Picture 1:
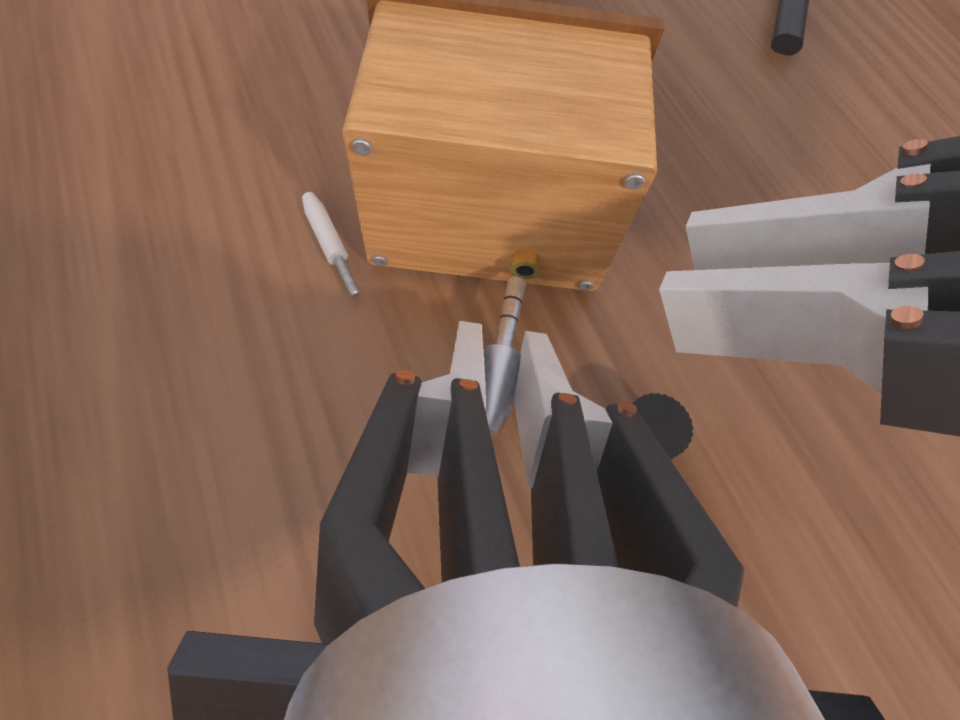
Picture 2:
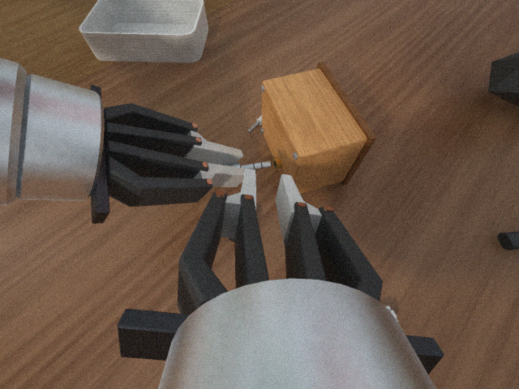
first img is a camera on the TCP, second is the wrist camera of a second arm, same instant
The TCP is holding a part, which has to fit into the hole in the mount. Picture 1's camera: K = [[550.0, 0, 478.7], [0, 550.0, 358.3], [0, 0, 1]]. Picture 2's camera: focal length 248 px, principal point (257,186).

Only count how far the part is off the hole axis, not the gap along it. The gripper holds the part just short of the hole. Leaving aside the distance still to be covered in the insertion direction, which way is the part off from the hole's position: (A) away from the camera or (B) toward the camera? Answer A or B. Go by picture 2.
A
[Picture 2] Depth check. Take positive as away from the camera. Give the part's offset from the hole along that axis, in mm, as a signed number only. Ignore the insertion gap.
+2
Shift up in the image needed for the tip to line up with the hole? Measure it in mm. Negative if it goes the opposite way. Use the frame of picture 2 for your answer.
-1
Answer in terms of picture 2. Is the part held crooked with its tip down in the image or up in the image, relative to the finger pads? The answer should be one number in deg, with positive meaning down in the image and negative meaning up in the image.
6
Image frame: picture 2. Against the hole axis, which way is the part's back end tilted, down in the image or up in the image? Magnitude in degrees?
6 degrees up
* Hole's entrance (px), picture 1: (524,270)
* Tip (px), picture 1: (517,279)
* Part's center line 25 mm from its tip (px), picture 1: (504,341)
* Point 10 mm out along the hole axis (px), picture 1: (523,295)
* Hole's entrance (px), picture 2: (274,164)
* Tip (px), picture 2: (271,163)
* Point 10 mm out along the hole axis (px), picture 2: (264,166)
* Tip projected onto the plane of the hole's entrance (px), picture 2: (274,163)
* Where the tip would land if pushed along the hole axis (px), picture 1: (517,272)
